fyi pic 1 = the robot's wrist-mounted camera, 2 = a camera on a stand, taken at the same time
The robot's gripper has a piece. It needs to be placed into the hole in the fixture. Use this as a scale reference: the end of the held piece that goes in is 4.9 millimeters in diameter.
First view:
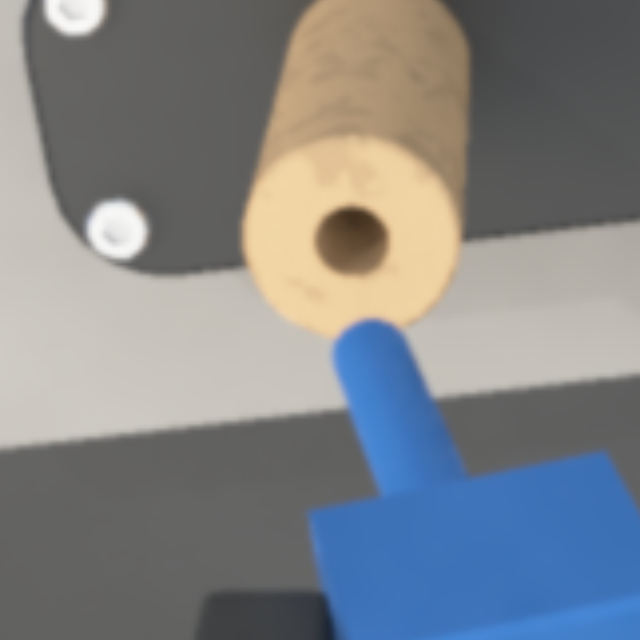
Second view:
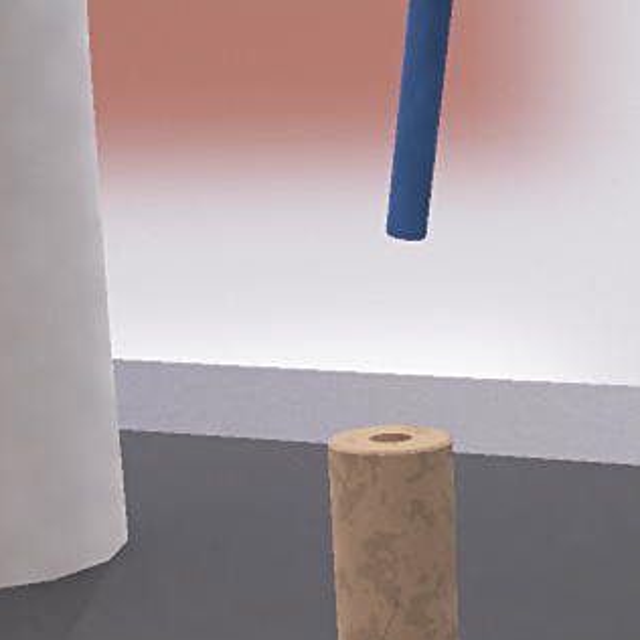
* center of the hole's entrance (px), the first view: [352, 241]
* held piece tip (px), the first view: [370, 353]
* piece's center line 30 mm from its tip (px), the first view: [459, 570]
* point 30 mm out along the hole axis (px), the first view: [325, 413]
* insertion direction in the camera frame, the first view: [0.00, -0.38, 0.93]
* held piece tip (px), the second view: [405, 236]
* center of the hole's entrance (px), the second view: [390, 437]
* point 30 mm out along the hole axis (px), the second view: [379, 185]
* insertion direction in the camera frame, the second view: [0.02, 0.95, 0.30]
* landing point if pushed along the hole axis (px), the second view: [413, 438]
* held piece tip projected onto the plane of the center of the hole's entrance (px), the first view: [386, 220]
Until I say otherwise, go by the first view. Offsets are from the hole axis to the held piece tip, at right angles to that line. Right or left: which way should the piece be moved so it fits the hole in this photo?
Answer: left
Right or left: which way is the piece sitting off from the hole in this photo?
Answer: right
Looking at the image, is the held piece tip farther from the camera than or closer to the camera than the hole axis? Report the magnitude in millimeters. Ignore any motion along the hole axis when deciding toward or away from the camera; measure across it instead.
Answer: closer, 2 mm
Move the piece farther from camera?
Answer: Yes
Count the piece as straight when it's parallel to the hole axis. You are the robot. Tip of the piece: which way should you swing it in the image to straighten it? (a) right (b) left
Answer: a
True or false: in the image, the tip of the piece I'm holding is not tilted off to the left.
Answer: False
